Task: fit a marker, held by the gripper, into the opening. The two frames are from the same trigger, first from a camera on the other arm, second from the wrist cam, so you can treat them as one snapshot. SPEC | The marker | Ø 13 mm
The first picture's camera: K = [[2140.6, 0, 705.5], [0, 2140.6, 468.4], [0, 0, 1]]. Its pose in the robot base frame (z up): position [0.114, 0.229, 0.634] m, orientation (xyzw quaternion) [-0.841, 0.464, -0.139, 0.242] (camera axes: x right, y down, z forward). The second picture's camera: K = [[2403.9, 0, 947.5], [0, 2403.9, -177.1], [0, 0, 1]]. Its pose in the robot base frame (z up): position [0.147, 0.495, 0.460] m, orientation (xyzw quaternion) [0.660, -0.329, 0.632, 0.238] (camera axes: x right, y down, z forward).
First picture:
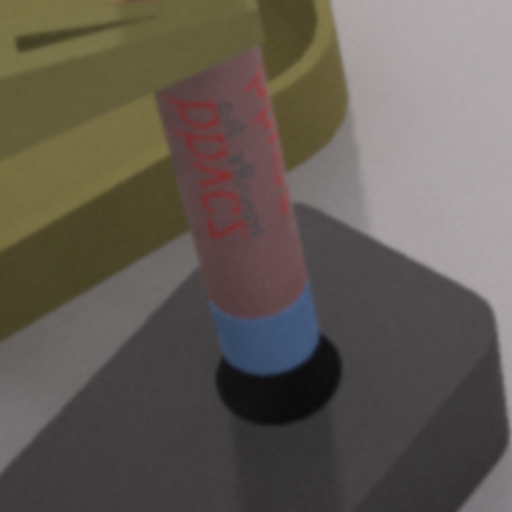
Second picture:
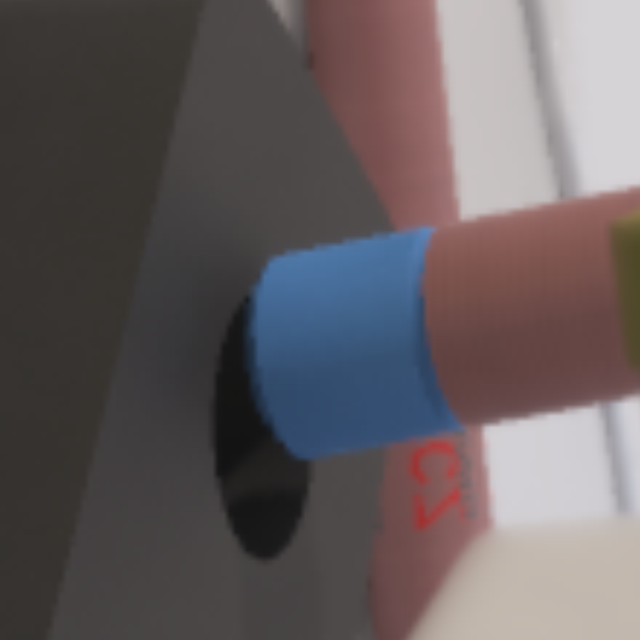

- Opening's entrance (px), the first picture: (279, 373)
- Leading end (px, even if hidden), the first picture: (271, 342)
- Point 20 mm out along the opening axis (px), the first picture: (253, 282)
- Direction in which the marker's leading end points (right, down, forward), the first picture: [0.00, 0.62, 0.79]
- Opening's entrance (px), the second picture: (266, 423)
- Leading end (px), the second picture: (281, 359)
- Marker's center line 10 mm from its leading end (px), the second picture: (431, 330)
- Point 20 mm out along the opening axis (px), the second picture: (570, 398)
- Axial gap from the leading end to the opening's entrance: 2 mm
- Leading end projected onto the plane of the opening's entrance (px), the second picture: (256, 361)
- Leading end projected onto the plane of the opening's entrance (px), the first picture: (273, 349)
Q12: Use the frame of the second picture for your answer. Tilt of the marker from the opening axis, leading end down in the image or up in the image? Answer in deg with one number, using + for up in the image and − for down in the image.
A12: -6
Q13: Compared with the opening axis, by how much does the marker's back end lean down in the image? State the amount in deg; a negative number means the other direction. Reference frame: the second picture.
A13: -6
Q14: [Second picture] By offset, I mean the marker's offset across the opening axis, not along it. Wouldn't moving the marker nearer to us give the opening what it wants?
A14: No
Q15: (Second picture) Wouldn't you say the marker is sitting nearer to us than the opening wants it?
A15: Yes
